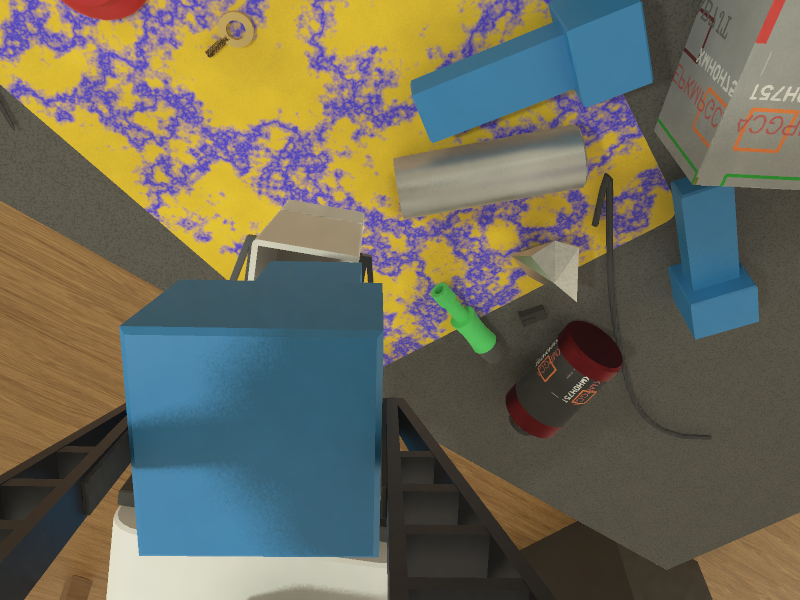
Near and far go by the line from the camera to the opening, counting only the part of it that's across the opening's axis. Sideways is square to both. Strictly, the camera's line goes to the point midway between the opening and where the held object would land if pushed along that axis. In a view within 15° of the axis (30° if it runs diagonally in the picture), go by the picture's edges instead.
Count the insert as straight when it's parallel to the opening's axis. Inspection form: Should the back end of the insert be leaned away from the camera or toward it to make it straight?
The back end should be leaned 3° away from the camera.
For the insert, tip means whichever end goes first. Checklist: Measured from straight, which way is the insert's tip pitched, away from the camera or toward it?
The tip is pitched 3° away from the camera.
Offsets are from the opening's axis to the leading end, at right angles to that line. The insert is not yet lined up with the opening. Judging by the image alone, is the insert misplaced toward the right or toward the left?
Toward the right
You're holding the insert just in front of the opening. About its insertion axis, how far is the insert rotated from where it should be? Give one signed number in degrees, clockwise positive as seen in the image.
-9°
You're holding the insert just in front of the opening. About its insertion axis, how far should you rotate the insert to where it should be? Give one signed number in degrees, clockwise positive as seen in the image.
+9°
